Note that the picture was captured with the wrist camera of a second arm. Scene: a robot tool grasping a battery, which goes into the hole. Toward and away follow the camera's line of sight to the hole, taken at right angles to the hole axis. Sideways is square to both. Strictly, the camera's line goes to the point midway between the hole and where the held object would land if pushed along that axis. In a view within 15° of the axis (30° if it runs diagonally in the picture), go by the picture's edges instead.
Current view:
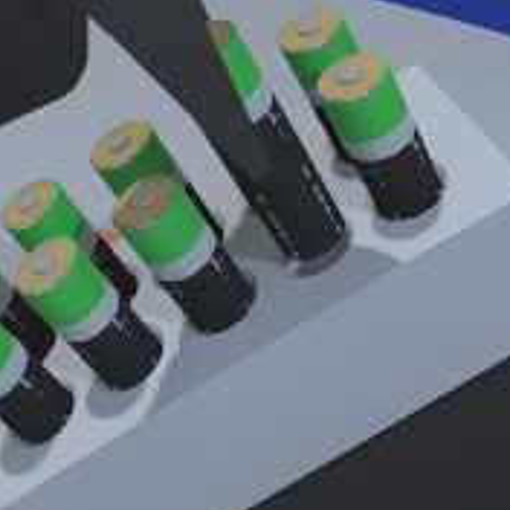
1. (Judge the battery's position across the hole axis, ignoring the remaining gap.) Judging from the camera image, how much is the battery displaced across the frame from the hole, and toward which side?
1.4 mm toward the right
